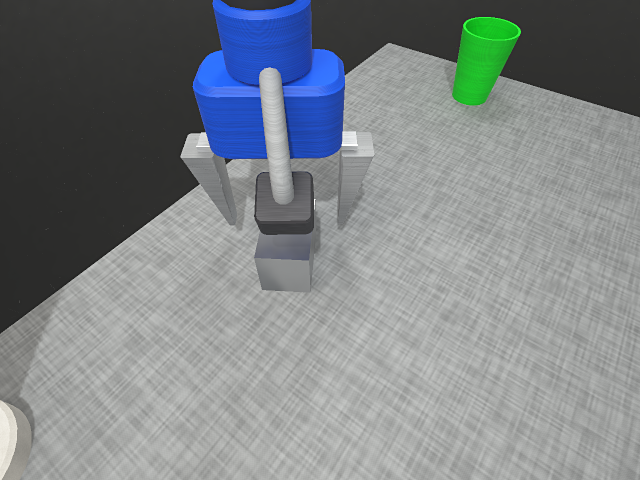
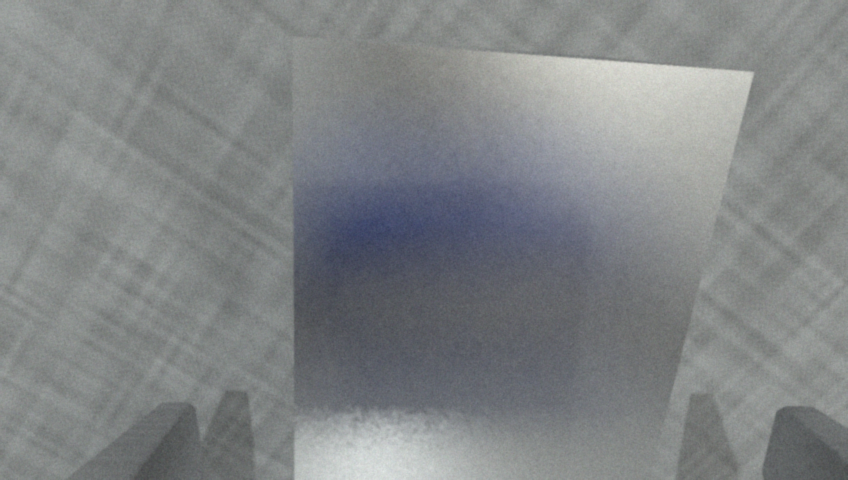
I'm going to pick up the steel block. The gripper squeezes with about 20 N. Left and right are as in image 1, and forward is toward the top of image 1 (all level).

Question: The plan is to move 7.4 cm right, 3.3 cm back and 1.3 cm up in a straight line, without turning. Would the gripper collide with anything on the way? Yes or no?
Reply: Yes
